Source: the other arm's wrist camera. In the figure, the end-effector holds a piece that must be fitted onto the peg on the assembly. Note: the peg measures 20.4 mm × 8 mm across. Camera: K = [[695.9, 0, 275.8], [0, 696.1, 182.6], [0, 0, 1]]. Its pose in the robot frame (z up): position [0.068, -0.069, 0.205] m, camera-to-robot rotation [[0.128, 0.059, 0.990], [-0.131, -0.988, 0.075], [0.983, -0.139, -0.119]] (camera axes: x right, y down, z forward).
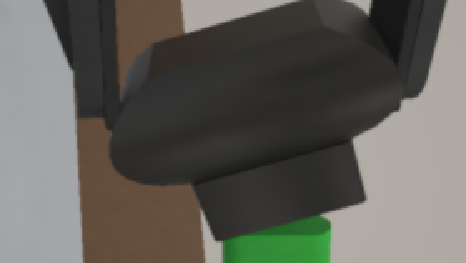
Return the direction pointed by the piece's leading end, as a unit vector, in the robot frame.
[0.62, -0.78, 0.08]
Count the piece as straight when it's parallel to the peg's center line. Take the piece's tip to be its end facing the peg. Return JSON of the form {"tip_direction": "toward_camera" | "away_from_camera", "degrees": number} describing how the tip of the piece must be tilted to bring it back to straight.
{"tip_direction": "toward_camera", "degrees": 8}
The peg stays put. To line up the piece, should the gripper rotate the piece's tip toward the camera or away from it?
Rotate the tip 8° toward the camera.
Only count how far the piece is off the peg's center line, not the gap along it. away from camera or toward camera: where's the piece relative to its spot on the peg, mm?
away from camera, 1.5 mm
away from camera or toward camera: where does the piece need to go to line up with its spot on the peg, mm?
toward camera, 1.5 mm
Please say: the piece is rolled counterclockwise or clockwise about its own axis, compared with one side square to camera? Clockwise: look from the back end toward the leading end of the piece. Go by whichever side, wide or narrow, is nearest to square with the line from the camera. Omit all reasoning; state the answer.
clockwise
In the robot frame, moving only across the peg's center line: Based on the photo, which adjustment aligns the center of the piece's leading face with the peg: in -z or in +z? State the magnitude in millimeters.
-z, 1.8 mm
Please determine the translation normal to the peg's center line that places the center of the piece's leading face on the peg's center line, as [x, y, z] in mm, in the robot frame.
[-1.5, -0.5, -1.8]
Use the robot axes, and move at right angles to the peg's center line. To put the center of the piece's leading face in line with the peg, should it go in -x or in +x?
-x
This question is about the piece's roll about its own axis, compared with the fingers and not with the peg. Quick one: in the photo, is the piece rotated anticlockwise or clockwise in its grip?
It's rotated clockwise in its grip.
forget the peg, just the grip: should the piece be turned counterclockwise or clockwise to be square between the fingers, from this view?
counterclockwise
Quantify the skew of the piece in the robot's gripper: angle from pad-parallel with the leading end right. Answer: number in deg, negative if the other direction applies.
+20
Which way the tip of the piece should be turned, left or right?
It should be turned to the left.
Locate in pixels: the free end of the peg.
(276, 224)
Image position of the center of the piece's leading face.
(286, 198)
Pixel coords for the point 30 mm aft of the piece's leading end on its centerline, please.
(238, 51)
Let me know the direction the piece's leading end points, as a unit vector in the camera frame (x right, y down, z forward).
[0.26, 0.80, 0.54]
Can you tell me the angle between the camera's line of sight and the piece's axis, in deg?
56 deg
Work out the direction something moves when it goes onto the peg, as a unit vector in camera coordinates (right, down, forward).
[0.00, 0.90, 0.45]
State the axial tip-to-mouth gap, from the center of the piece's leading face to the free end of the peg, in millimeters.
4.6 mm
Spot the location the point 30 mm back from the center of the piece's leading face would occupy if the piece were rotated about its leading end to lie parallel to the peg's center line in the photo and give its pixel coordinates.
(287, 37)
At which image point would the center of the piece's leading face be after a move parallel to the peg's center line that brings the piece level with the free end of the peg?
(286, 220)
